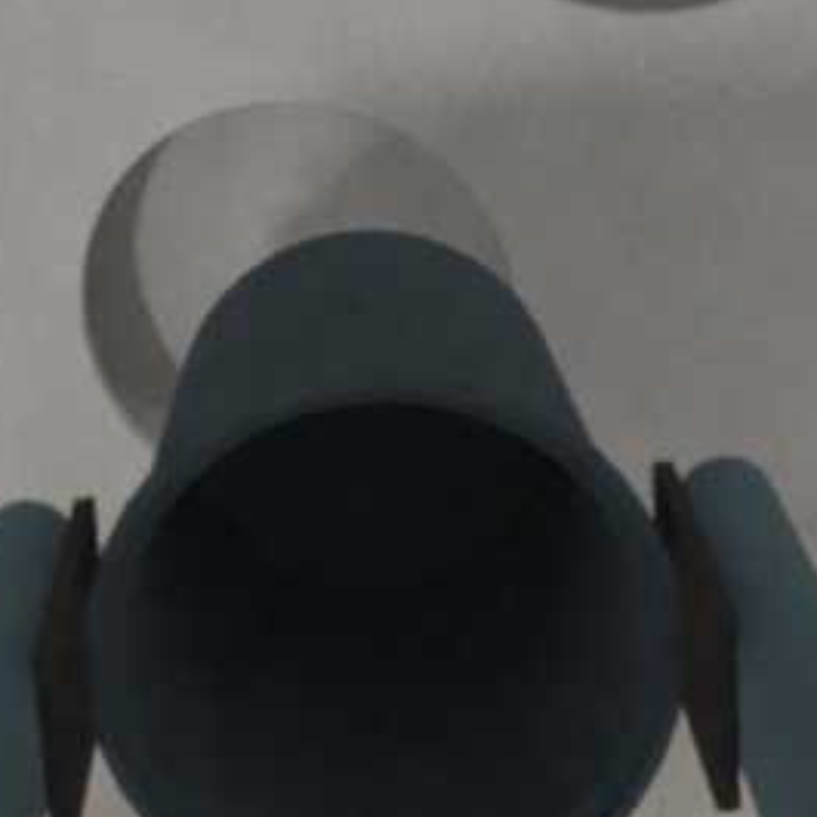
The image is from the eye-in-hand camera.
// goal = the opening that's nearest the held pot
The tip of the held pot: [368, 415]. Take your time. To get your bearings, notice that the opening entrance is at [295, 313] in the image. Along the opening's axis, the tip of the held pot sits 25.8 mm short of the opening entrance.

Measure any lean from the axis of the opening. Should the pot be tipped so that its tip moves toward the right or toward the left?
Its tip should move toward the right.

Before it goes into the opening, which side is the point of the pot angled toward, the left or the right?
It's angled toward the left.

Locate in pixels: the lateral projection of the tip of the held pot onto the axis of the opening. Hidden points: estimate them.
[252, 418]

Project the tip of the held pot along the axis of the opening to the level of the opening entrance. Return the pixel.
[400, 309]

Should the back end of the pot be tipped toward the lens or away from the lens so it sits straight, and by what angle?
Away from the lens, 8°

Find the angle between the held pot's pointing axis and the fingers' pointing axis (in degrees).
0°

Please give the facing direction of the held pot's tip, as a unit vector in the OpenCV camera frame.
[0.01, -0.26, 0.97]

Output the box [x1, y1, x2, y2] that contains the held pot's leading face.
[178, 230, 559, 593]

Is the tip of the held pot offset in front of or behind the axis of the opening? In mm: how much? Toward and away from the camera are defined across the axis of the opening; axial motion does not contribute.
In front, 4.1 mm

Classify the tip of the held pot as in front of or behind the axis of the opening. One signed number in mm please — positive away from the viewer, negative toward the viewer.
-4.1

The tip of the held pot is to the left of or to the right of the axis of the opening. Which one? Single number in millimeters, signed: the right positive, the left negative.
9.6

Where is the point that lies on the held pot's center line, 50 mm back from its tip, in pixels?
[383, 647]
